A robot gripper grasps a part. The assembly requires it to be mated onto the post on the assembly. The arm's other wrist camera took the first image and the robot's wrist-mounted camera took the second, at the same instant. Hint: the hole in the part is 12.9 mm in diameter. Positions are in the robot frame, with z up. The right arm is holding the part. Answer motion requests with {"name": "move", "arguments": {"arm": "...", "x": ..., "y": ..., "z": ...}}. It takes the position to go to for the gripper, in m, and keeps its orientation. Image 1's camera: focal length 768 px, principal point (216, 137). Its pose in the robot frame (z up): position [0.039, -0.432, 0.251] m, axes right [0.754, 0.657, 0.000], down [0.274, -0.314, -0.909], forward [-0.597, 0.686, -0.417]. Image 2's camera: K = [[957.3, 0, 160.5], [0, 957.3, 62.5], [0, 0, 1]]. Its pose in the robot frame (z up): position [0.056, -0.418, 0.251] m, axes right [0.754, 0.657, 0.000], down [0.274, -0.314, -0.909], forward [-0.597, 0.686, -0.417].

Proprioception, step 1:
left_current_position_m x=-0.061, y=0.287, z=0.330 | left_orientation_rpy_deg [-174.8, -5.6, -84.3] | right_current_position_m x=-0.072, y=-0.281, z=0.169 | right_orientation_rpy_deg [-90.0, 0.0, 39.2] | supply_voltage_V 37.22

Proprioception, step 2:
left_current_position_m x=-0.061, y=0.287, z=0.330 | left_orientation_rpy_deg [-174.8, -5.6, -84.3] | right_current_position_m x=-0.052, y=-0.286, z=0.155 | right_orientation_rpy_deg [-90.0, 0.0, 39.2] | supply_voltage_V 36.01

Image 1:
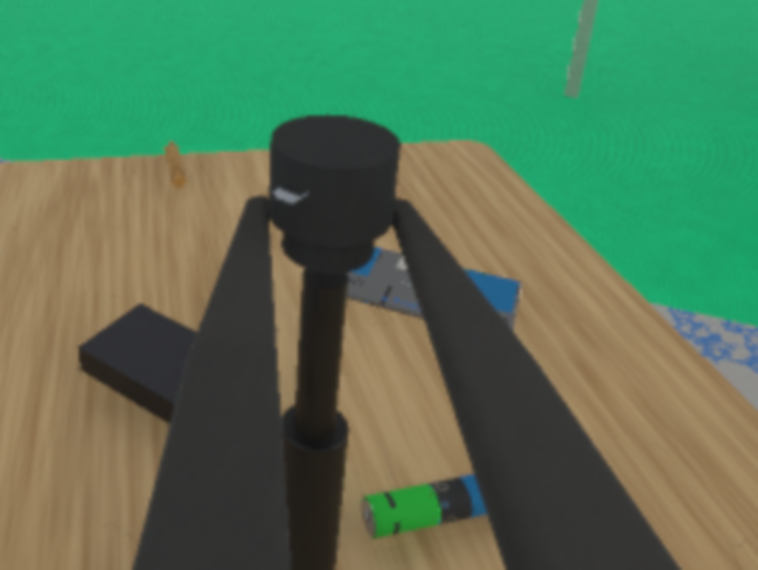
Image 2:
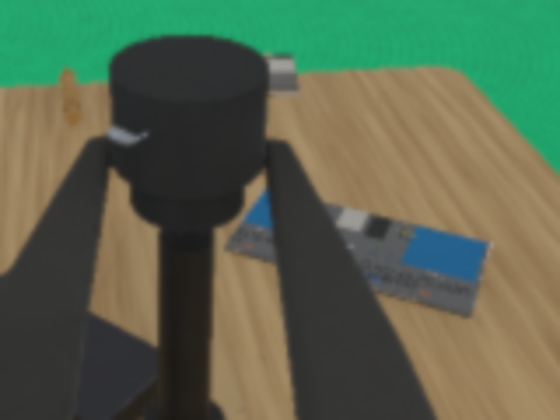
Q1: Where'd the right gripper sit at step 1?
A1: x=-0.072, y=-0.281, z=0.169

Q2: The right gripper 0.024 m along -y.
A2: {"name": "move", "arguments": {"arm": "right", "x": -0.052, "y": -0.310, "z": 0.155}}

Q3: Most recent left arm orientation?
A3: [-174.8, -5.6, -84.3]
